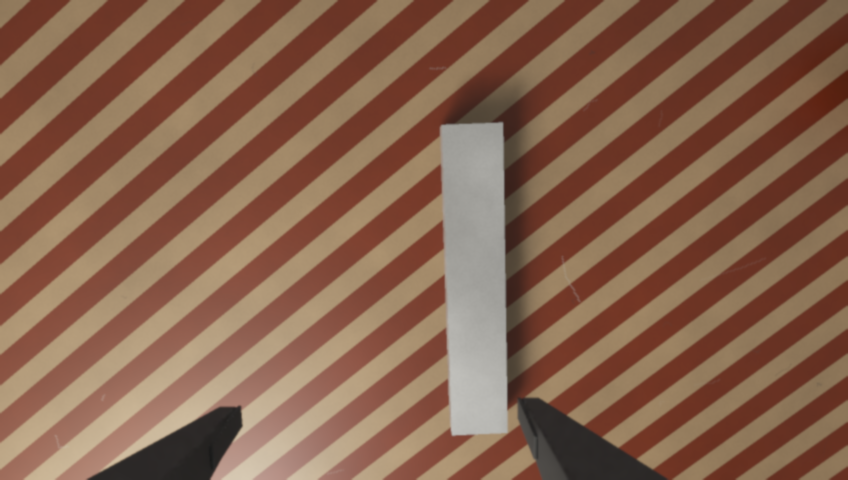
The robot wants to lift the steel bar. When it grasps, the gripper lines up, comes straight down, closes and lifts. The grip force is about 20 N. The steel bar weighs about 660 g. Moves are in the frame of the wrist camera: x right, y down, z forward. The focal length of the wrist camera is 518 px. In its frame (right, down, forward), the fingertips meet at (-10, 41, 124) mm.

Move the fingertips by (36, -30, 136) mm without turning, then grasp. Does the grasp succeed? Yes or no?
Yes

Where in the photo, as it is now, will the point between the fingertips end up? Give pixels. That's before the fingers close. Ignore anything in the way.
(473, 262)

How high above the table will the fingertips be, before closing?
10 mm

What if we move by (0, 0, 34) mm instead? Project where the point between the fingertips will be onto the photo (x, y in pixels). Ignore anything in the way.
(389, 375)

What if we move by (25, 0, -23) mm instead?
(495, 450)
